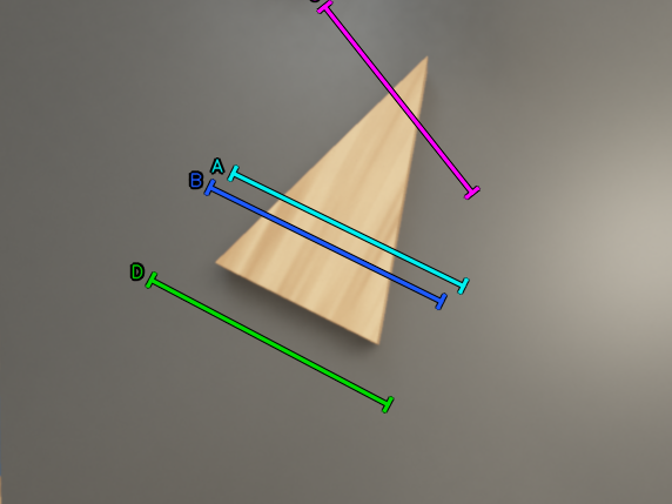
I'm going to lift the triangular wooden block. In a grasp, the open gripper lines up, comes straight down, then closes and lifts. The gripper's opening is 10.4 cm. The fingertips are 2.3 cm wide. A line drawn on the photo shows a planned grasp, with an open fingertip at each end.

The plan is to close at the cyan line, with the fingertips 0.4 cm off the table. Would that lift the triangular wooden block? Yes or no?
Yes
